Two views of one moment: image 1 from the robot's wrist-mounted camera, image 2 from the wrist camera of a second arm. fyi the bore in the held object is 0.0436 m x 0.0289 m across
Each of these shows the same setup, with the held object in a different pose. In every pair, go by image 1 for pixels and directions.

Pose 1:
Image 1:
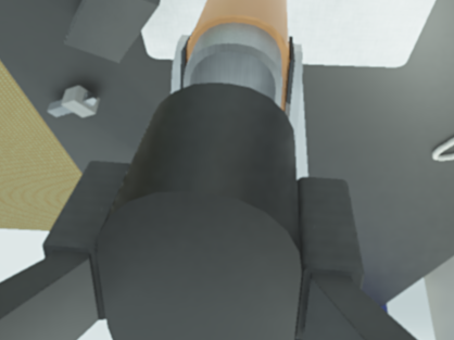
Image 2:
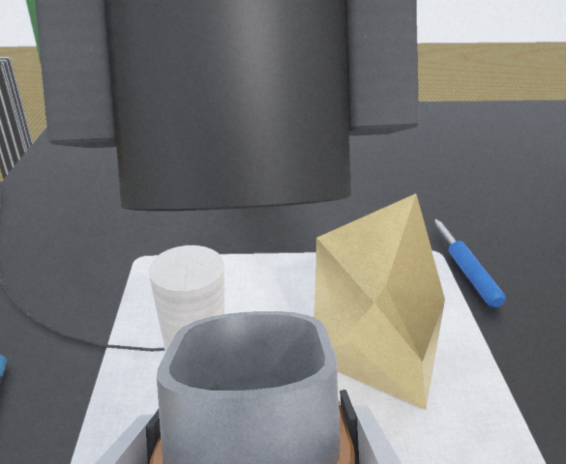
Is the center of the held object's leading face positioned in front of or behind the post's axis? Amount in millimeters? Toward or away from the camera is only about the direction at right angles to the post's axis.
0 mm
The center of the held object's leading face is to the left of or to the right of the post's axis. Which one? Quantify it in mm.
0 mm
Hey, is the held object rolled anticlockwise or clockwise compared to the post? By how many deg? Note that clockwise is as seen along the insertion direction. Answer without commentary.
0 degrees
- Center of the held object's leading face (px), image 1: (221, 171)
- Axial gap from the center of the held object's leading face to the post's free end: 25 mm

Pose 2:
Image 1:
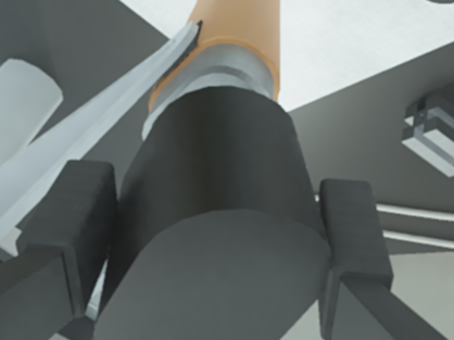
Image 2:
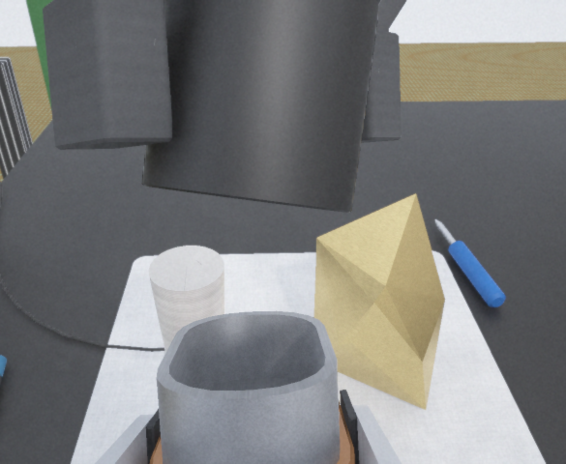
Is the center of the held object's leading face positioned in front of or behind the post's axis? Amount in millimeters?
7 mm in front
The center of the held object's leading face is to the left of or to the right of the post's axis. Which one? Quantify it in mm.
3 mm right
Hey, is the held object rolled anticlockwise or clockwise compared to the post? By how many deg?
14 degrees anticlockwise
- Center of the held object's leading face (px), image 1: (207, 168)
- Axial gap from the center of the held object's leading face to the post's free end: 24 mm

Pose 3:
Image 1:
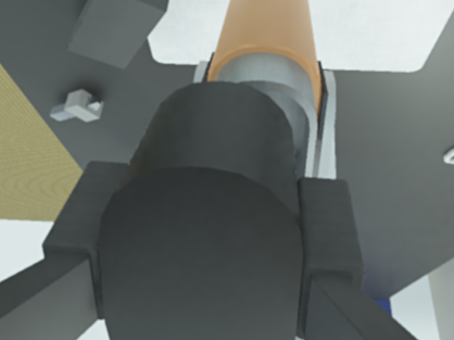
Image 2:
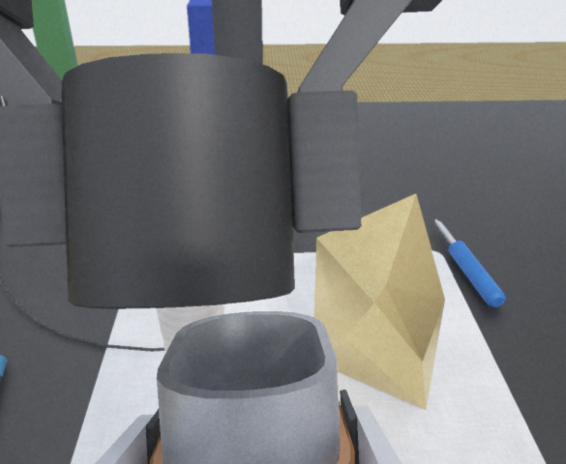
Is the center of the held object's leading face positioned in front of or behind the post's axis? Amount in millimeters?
0 mm
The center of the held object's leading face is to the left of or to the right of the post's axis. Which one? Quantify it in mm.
9 mm left
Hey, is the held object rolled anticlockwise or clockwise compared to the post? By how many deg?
0 degrees
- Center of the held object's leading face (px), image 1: (220, 174)
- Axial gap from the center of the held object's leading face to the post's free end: 10 mm
